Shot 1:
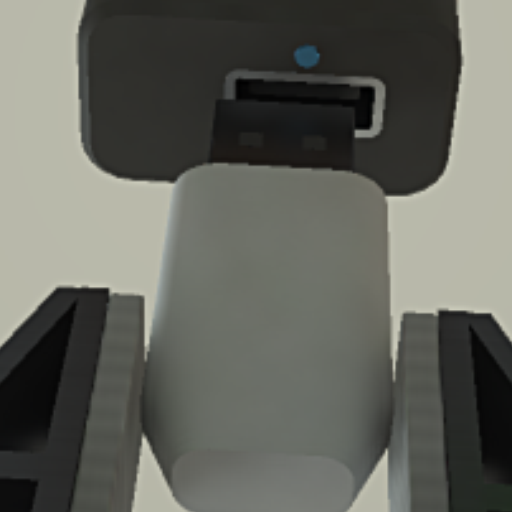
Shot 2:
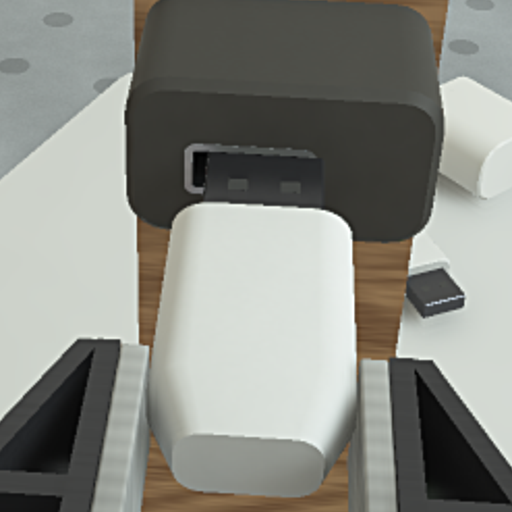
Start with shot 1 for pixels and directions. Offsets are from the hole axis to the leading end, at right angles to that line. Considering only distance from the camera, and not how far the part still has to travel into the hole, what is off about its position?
It is too far from the camera

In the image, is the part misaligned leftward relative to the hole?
Yes
